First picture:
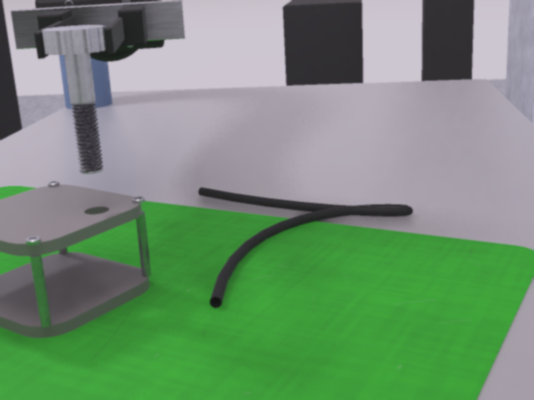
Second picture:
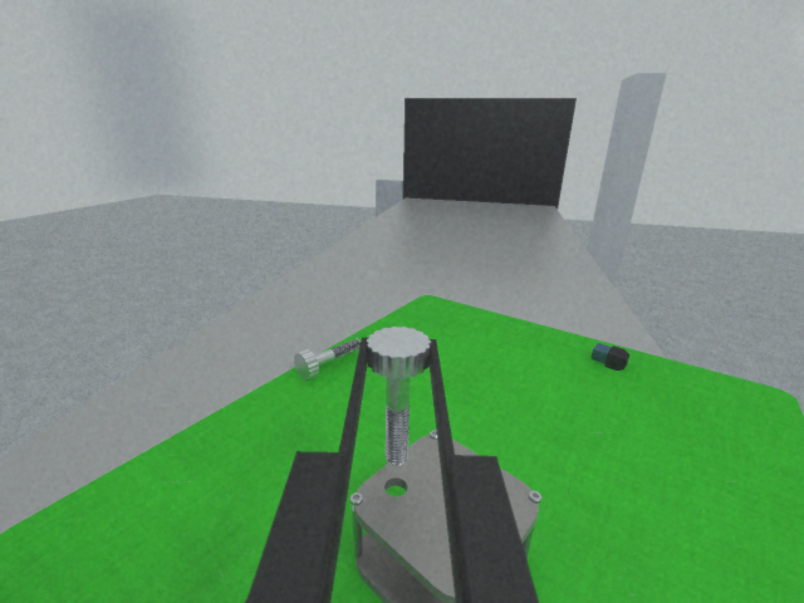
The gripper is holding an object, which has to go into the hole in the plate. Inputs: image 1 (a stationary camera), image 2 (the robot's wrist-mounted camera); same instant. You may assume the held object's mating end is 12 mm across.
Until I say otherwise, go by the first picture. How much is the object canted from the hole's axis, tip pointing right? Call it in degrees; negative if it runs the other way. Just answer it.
0

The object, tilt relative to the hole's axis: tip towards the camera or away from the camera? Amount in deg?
0°

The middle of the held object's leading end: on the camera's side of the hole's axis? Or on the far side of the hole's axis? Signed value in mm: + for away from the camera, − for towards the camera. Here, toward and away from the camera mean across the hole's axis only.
0.0
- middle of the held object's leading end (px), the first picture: [91, 171]
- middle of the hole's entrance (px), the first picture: [96, 210]
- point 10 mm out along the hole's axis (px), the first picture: [94, 191]
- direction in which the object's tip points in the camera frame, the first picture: [0.05, 0.95, 0.30]
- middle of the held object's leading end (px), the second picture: [396, 457]
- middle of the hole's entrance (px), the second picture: [396, 487]
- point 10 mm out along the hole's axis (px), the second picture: [396, 472]
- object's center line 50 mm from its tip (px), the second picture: [398, 375]
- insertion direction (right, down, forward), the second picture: [-0.02, 0.93, 0.38]
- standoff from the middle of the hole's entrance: 20.3 mm
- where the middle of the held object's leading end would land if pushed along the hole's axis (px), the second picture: [396, 487]
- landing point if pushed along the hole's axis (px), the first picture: [96, 210]
